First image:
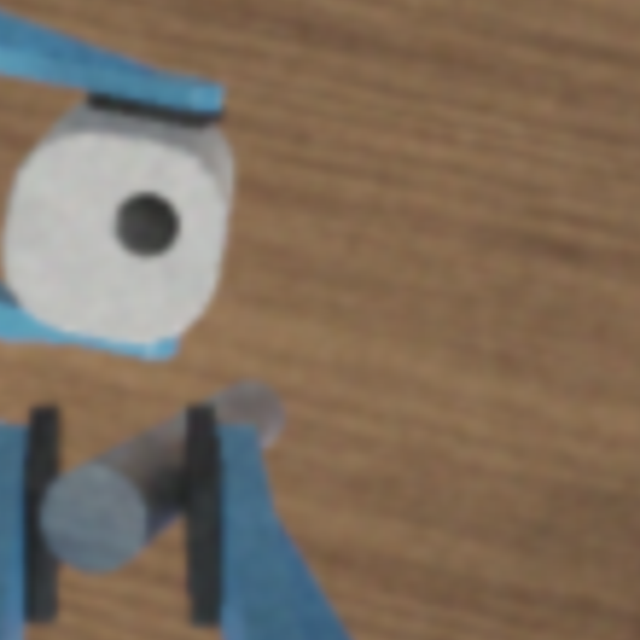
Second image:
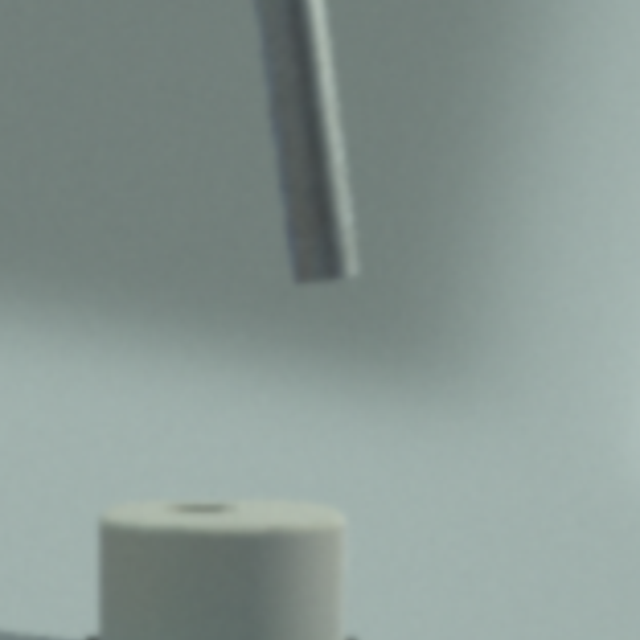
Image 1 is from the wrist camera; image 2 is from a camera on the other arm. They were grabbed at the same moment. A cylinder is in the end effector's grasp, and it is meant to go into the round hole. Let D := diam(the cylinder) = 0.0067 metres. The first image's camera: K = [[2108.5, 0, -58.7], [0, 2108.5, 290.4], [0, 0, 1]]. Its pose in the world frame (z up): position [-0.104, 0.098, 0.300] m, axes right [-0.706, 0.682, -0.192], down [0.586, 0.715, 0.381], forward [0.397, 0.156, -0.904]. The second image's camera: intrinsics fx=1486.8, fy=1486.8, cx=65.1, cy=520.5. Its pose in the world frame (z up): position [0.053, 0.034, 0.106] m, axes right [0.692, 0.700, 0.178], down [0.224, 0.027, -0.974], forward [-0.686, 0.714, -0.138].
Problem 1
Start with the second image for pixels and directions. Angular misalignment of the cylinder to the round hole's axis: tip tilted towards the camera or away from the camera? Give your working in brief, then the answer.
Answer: If it were straight, the cylinder would be seen about 93° from end-on
It's seen about 84° from end-on
Its tail end leans 93 - 84 = 9° towards the camera, so its tip points away from the camera
Final answer: Away
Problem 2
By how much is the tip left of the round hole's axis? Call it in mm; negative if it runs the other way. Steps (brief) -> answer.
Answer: Tip at (325, 277), round hole at (199, 508)
Gap along the axis ≈ 22.0 mm
Pushed straight in, it lands at (323, 494)
Its miss has a component of 123.5 px right
Scale that way ≈ 10.26 px/mm
Offset = 123.5 / 10.26 = 12.0 mm
Final answer: -12.0
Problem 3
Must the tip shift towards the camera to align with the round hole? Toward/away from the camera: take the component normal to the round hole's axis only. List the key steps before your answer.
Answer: Tip at (325, 277), round hole at (199, 508)
Gap along the axis ≈ 22.0 mm
Pushed straight in, it lands at (323, 494)
Its miss has a component of 14.2 px away from the camera
Scale that way ≈ 1.01 px/mm
Offset = 14.2 / 1.01 = 14.1 mm
Final answer: Yes
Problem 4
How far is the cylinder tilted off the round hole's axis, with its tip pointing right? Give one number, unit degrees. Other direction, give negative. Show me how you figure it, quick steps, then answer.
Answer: Tip at (325, 277)
20 mm back along its center line: (298, 74)
If it were straight, that would be at (328, 73)
The difference has a component of 30.6 px left
At about 10.3 px/mm, that's 30.6 / 10.3 = 3.0 mm
Its tail end leans asin(3.0 / 20) = 9° that way, so its tip points right
Final answer: 9
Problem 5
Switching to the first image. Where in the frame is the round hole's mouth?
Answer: (146, 225)
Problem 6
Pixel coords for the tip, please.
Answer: (250, 414)
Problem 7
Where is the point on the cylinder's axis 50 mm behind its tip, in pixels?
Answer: (163, 472)
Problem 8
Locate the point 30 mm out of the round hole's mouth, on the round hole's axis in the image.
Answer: (125, 282)
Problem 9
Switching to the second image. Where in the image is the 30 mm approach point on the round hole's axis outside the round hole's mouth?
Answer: (200, 183)
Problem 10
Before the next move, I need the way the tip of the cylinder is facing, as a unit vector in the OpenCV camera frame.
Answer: [0.17, 0.96, 0.23]
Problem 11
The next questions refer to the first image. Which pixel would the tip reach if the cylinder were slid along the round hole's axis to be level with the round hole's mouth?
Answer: (253, 360)
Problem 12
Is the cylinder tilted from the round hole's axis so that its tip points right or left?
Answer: Right
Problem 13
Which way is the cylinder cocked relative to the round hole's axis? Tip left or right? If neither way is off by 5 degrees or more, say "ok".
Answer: Right
